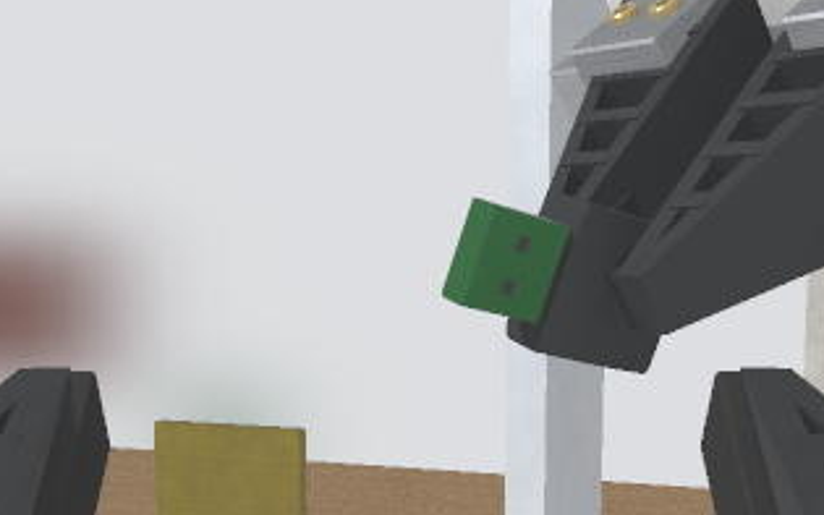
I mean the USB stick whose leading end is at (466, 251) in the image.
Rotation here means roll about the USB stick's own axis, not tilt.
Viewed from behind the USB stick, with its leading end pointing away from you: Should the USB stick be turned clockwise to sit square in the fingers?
yes
